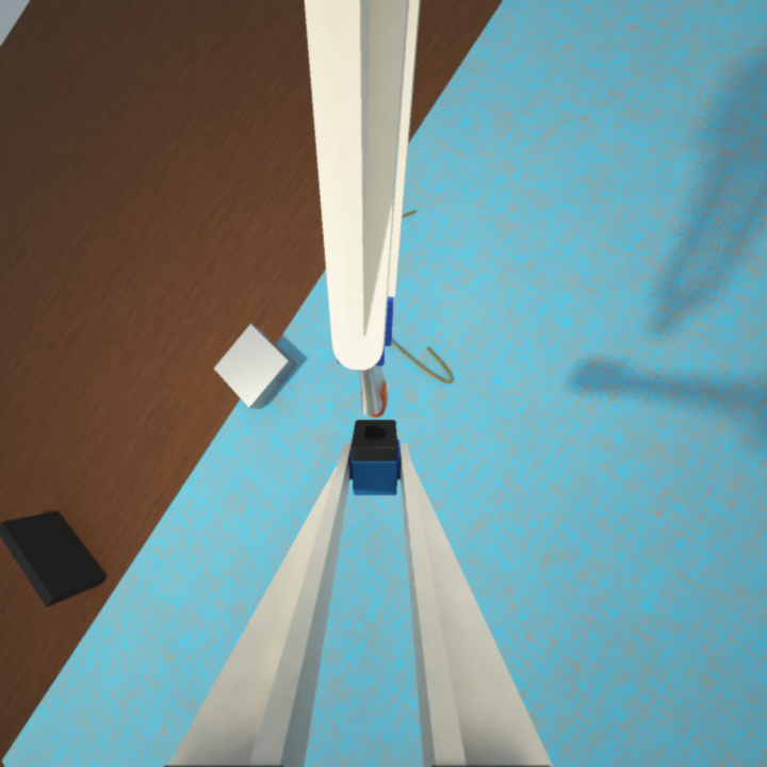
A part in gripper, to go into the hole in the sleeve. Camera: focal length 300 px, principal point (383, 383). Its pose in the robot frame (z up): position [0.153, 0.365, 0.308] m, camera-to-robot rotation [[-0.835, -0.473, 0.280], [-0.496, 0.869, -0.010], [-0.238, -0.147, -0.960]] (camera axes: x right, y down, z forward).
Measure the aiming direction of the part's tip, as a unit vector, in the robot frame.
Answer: [-0.38, 0.68, -0.63]
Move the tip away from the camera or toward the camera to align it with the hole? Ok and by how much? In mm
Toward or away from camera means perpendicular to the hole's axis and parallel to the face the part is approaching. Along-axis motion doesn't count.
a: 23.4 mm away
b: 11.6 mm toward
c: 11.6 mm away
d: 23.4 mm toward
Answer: a
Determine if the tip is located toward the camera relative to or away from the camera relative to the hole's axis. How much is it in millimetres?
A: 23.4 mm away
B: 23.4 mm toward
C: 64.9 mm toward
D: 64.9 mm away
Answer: B
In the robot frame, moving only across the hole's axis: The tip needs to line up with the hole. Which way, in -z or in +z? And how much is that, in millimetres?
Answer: -z, 19.1 mm
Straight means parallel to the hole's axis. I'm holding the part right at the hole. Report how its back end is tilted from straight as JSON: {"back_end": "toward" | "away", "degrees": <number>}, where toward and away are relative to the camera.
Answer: {"back_end": "toward", "degrees": 8}
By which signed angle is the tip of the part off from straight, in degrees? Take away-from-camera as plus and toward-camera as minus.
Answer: +8°
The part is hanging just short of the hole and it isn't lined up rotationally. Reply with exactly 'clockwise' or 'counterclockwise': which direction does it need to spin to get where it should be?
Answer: counterclockwise
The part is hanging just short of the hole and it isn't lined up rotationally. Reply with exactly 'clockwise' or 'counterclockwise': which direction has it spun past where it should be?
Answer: clockwise
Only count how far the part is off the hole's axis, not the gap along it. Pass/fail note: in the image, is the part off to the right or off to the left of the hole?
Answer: Off to the right
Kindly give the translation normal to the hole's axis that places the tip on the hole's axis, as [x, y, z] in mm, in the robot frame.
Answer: [11.5, -7.0, -19.1]
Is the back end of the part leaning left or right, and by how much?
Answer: Left, 8°
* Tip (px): (377, 410)
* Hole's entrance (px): (374, 432)
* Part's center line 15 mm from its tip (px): (370, 368)
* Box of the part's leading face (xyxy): [369, 404, 385, 417]
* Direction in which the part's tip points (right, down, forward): [0.13, 0.86, 0.49]
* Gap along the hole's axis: 21.9 mm
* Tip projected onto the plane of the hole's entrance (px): (377, 467)
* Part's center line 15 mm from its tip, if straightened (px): (376, 365)
